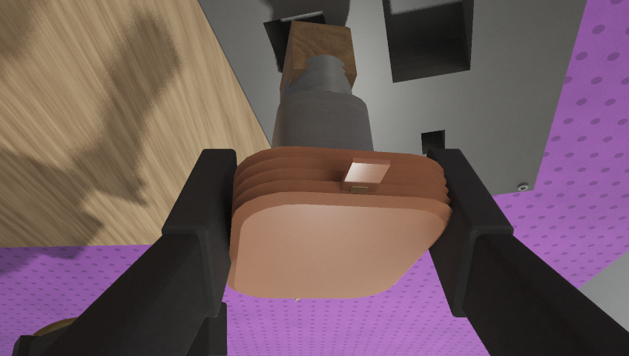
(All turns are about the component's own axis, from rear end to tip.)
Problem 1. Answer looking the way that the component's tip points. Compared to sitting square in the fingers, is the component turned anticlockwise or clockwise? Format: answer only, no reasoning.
clockwise
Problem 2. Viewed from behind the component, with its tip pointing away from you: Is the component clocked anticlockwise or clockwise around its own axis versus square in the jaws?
clockwise
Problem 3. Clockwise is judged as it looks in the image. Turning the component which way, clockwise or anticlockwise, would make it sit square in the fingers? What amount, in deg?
anticlockwise, 11°
